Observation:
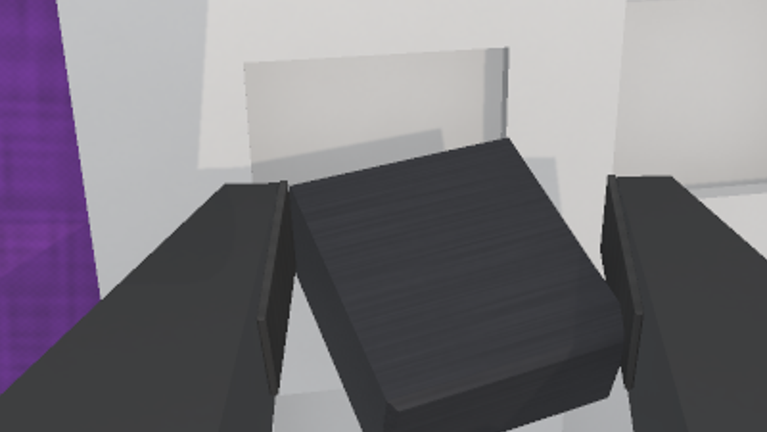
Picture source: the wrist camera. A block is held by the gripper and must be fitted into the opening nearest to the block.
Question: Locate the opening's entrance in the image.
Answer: (380, 123)
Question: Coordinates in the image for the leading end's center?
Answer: (396, 192)
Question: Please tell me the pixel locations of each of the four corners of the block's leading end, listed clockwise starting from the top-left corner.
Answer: (295, 184), (497, 139), (486, 198), (294, 245)
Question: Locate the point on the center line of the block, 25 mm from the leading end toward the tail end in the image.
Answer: (504, 390)
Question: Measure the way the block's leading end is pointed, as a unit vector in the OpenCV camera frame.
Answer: [-0.39, -0.66, 0.64]
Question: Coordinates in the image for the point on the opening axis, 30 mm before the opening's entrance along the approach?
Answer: (427, 259)
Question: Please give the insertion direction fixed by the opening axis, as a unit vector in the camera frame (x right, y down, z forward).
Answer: [-0.18, -0.41, 0.89]
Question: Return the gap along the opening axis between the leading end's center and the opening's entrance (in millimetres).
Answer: 13.6 mm
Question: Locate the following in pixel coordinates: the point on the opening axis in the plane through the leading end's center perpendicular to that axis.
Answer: (399, 177)
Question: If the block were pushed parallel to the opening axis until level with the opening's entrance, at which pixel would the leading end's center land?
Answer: (378, 137)
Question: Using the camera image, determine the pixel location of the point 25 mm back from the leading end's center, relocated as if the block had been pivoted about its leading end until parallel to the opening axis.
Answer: (443, 331)
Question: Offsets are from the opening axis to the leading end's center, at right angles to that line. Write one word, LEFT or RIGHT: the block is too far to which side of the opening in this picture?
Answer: LEFT
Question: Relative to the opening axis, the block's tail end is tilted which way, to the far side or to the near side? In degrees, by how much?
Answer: far side, 22°
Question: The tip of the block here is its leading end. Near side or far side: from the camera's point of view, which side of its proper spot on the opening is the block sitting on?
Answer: Far side
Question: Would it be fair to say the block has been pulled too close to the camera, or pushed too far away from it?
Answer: pushed
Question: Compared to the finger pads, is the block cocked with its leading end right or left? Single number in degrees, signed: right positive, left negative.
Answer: -23
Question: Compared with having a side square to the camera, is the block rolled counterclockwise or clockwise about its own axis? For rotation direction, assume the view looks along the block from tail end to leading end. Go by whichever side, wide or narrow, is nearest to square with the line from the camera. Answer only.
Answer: clockwise
